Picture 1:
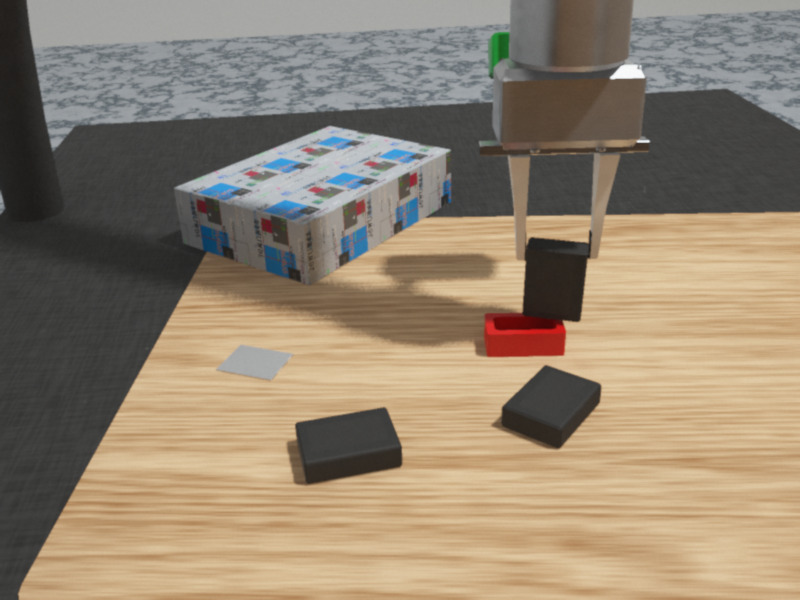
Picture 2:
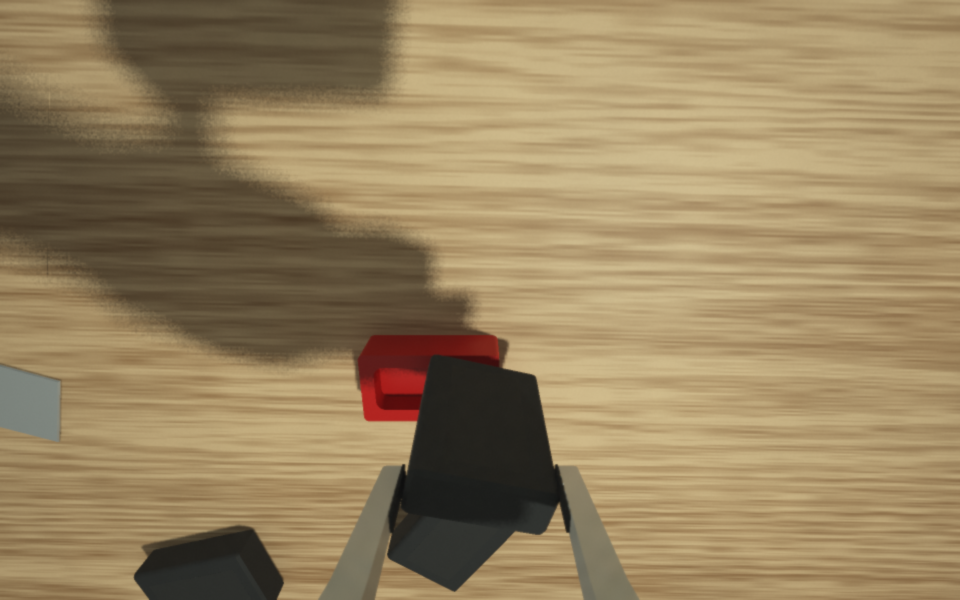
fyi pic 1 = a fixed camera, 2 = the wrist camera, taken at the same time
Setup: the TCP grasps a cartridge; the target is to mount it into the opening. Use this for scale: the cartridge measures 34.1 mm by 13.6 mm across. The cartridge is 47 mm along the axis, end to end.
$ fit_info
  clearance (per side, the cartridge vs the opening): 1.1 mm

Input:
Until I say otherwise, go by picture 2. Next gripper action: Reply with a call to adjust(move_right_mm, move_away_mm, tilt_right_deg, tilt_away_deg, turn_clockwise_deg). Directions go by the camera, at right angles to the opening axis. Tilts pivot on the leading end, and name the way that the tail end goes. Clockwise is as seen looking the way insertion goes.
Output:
adjust(-15.9, 7.2, -1, -5, -14)
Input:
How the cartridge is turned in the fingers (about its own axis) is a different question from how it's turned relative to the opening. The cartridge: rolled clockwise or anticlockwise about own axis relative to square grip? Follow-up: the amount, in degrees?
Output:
clockwise, 14.1 degrees
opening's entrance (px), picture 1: (524, 322)
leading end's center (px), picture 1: (551, 313)
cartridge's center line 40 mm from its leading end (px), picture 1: (557, 255)
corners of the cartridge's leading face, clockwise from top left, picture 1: (526, 305), (580, 311), (578, 322), (523, 315)
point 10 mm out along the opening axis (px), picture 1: (525, 308)
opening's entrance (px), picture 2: (429, 389)
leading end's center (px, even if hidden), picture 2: (480, 380)
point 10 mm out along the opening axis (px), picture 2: (426, 406)
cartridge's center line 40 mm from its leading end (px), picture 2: (479, 480)
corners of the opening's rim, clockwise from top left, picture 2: (372, 368), (485, 368), (484, 409), (376, 410)
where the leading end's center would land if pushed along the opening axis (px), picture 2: (480, 375)
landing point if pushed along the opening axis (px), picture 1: (551, 317)
